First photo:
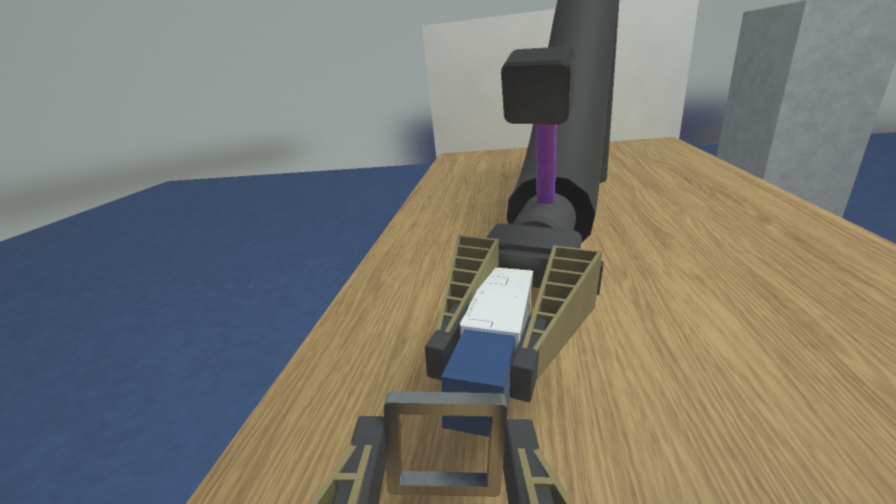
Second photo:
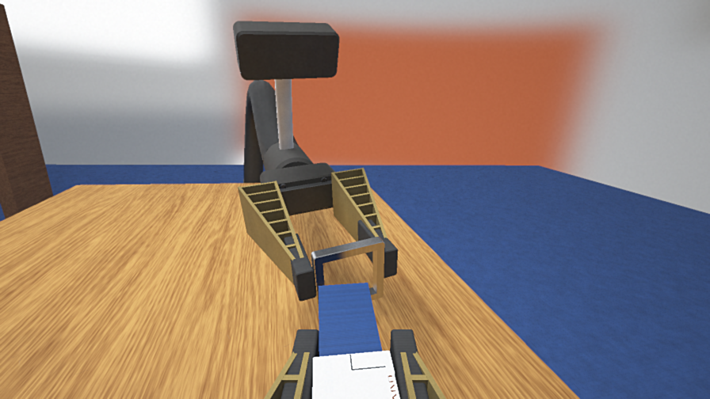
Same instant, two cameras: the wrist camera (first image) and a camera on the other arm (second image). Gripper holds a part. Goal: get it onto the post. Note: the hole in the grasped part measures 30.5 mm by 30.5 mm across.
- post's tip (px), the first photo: (471, 408)
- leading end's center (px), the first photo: (444, 438)
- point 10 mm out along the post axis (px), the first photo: (465, 426)
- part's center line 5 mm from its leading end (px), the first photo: (444, 450)
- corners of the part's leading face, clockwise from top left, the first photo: (386, 390), (505, 392), (498, 482), (389, 480)
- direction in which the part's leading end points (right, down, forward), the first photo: [0.01, -0.34, 0.94]
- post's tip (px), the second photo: (343, 302)
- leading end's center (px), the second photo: (351, 279)
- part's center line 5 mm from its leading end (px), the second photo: (348, 274)
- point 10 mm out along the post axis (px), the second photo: (341, 288)
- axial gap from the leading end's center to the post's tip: 17 mm
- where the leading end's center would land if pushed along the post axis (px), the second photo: (355, 302)
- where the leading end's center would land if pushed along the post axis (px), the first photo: (456, 407)

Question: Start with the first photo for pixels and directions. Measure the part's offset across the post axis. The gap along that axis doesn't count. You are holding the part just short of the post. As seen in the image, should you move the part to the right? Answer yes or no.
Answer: Yes

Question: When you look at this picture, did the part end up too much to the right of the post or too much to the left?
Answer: left

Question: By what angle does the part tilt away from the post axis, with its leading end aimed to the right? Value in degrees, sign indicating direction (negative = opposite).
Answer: -15

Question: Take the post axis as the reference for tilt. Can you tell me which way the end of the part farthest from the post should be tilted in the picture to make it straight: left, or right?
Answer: Left

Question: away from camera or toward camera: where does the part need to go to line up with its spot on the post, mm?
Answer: toward camera, 2 mm

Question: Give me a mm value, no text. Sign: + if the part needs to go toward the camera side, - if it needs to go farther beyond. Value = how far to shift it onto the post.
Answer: 2

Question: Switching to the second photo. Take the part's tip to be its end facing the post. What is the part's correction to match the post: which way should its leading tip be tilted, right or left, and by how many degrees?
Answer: Left, 15 degrees
